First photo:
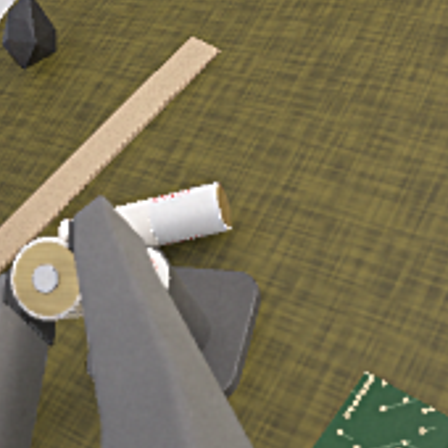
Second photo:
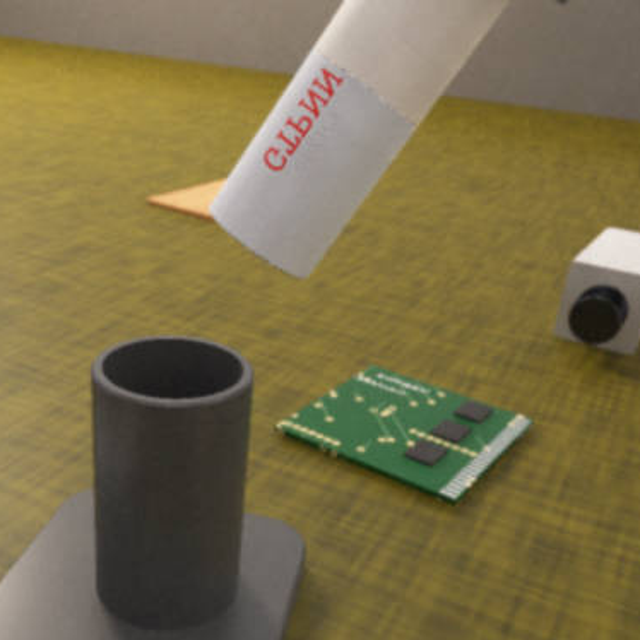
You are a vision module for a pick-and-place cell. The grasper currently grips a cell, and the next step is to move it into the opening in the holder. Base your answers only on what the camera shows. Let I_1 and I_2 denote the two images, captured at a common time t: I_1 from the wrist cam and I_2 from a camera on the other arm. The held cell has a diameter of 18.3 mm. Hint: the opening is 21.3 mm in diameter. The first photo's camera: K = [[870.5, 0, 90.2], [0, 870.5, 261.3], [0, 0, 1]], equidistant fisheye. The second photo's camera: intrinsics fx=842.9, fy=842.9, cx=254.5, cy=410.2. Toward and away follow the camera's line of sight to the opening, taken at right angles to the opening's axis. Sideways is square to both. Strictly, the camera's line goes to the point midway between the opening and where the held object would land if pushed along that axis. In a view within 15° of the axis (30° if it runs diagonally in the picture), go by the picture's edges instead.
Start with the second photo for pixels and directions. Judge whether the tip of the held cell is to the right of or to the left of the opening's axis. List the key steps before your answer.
Lower end at x=257, y=243, opening at x=173, y=366
Gap along the axis ≈ 16.6 mm
Pushed straight in, it lands at x=250, y=343
Its miss has a component of 75.9 px to the right
Scale that way ≈ 6.41 px/mm
Offset = 75.9 / 6.41 = 11.8 mm
So: Right
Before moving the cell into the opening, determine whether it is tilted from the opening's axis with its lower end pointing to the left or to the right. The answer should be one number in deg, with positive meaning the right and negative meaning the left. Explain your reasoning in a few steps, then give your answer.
Lower end at x=257, y=243
30 mm back along its center line: x=378, y=69
If it were straight, that would be at x=273, y=29
The difference has a component of 110.4 px to the right
At about 7.18 px/mm, that's 110.4 / 7.18 = 15.4 mm
Its back end leans asin(15.4 / 30) = 31° that way, so its lower end points to the left
So: -31
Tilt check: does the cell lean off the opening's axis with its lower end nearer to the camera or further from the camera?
Nearer
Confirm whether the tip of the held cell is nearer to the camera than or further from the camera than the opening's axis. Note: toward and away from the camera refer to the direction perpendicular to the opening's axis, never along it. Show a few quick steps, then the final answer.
The second photo: lower end at x=257, y=243, opening at x=173, y=366
The first photo: lower end at x=139, y=277, opening at x=132, y=276
Let g be the gap along the axis, d the offset away from the second photo's camera, and s the offset to the right in the second photo
s ≈ 11.8 mm
In the second photo it looks 19.1 mm out along the axis: 0.9 g + 0.43 d - 0.02 s = 19.1
In the first photo it looks 1.5 mm across the axis (right is positive): 0.82 d - 0.58 s = 1.5
Solving: g = 16.6 mm, d = 10.2 mm
So: Further
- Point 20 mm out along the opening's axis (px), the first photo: x=105, y=243
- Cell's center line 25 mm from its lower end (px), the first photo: x=109, y=278
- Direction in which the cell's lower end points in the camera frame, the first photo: [0.36, 0.01, 0.93]
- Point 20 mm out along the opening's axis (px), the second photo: x=176, y=236
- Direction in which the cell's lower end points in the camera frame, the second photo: [-0.57, 0.76, 0.33]
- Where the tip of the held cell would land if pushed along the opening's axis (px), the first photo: x=160, y=304
